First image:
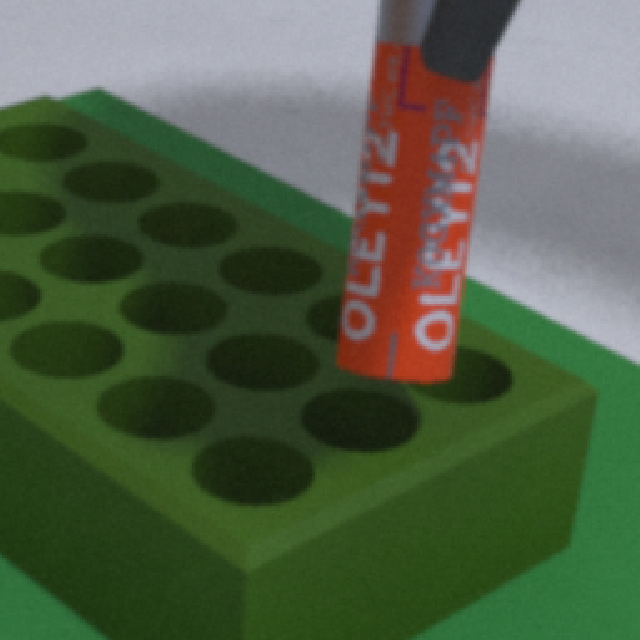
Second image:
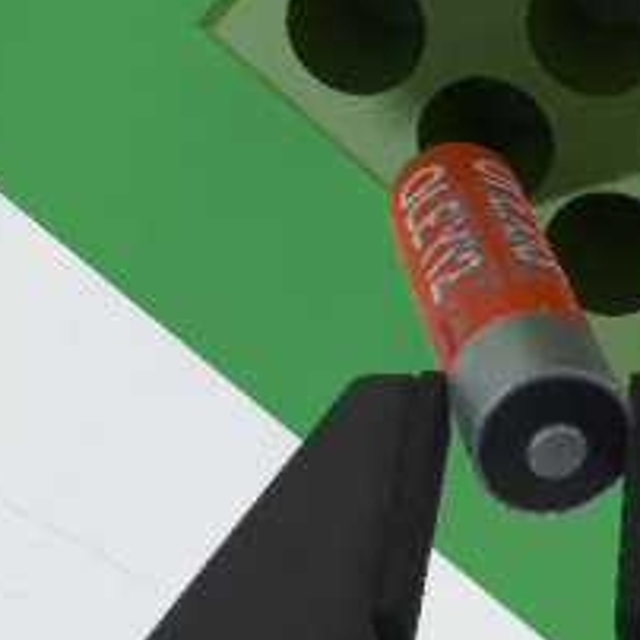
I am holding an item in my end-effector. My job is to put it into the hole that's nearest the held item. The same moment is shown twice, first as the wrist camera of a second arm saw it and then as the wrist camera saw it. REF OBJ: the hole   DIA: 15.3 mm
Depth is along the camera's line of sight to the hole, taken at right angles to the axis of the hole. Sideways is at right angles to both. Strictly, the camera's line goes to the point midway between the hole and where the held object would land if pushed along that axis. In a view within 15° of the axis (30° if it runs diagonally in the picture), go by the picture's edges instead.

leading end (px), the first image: (393, 371)
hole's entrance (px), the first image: (359, 420)
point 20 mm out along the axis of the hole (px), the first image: (372, 281)
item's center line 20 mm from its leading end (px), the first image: (414, 209)
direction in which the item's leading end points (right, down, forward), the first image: [-0.11, 0.95, 0.29]
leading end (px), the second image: (453, 204)
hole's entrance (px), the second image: (485, 143)
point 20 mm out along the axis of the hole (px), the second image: (447, 215)
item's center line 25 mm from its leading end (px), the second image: (498, 310)
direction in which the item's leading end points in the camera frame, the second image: [-0.25, -0.47, 0.85]
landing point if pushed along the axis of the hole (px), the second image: (469, 173)
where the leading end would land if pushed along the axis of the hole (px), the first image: (387, 430)
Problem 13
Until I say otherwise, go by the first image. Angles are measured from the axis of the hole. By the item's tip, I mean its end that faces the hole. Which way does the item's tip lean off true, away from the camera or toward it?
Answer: Toward
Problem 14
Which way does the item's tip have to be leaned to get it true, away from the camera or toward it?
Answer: Away
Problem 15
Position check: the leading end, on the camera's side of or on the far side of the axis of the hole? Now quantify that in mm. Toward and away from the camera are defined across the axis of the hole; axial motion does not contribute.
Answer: 1.9 mm to the camera's side
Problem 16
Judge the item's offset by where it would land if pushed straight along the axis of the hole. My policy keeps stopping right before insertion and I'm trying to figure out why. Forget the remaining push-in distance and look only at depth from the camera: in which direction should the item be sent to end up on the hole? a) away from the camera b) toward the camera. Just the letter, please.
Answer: a
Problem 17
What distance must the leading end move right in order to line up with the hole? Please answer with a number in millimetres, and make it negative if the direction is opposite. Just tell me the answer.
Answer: -3.6
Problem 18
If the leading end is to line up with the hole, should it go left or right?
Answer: left
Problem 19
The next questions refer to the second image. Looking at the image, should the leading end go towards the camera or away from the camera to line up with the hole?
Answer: towards
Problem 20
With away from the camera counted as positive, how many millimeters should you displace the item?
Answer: -4.1 mm
